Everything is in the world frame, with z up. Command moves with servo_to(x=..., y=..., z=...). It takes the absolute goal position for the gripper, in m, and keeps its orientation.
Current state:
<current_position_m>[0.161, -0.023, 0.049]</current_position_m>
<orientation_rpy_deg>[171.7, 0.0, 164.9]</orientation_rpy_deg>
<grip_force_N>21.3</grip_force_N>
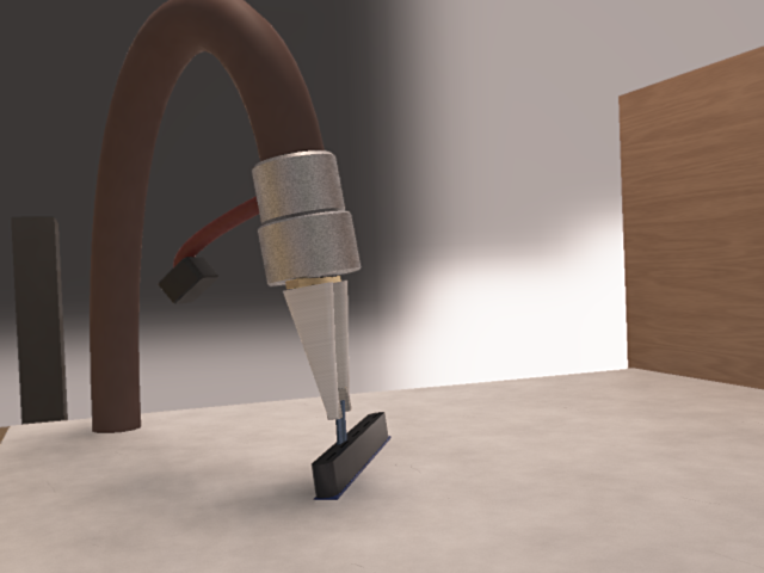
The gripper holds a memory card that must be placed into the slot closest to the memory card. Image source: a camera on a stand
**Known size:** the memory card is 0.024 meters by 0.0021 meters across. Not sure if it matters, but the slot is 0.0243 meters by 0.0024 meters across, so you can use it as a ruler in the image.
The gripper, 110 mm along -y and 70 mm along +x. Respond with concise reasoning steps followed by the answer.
Now at [0.161, -0.023, 0.049]
Move by [0.070, -0.110, 0.000]
x: 0.161 + 0.070 = 0.231
y: -0.023 - 0.110 = -0.133
z: 0.049 + 0.000 = 0.049
=> servo_to(x=0.231, y=-0.133, z=0.049)
